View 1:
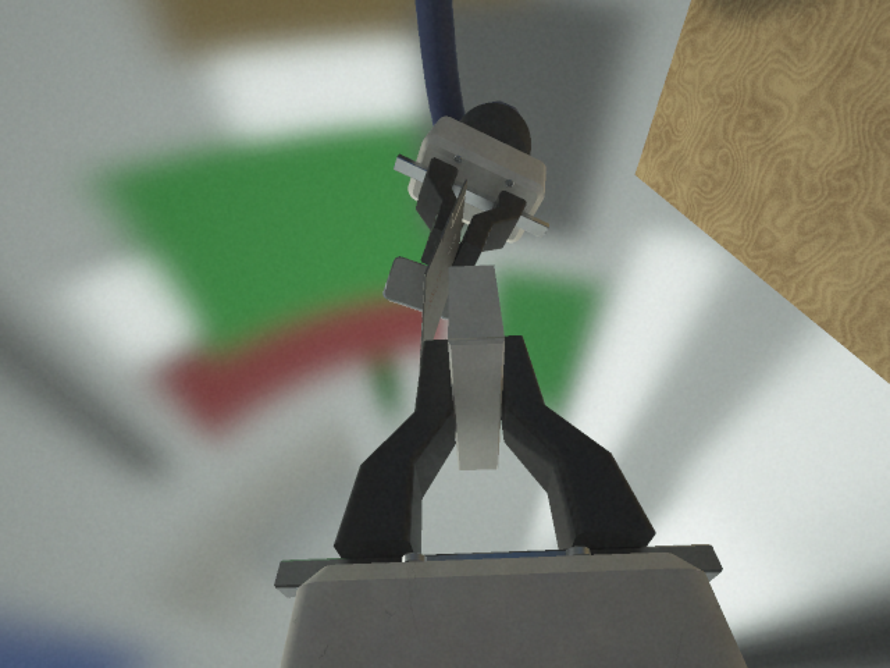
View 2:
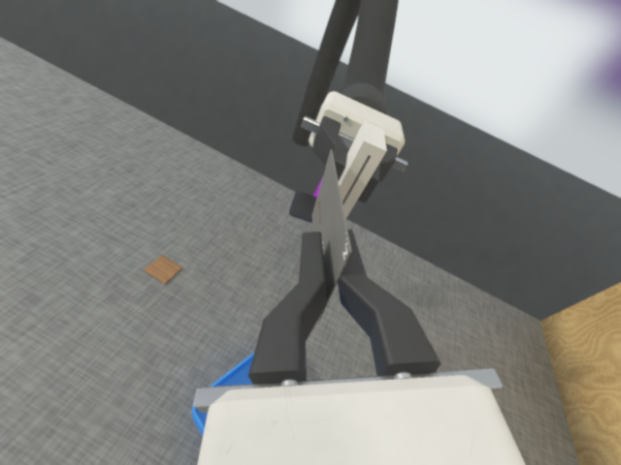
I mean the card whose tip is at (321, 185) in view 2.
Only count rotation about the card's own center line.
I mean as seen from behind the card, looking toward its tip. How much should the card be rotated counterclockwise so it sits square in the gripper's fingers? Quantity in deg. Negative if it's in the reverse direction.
+16.1
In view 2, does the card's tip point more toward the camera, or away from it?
Away
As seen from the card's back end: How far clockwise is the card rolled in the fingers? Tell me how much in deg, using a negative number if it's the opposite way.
+16.1
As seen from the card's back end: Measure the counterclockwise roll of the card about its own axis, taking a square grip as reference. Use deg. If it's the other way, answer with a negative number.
-16.1
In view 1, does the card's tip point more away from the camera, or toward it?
Toward
